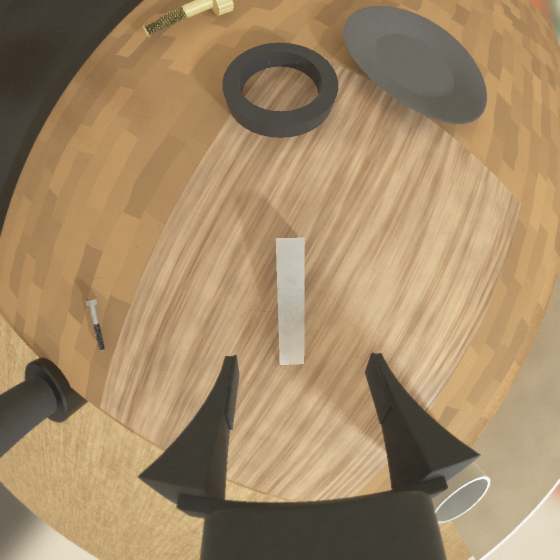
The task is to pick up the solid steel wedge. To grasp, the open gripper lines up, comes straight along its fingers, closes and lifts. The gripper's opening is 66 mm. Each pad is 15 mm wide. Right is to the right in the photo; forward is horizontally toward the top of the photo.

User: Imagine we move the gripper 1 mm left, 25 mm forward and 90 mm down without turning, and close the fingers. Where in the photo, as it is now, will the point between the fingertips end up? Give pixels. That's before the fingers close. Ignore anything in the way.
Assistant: [292, 292]

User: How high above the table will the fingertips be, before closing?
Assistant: 17 mm

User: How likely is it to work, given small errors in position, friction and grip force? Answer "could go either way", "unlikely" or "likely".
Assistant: could go either way

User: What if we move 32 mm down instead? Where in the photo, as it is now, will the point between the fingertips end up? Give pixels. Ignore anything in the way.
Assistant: [299, 344]

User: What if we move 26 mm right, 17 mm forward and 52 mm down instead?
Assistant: [334, 310]

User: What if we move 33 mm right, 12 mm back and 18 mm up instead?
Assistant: [375, 399]

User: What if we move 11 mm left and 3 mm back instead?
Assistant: [282, 371]
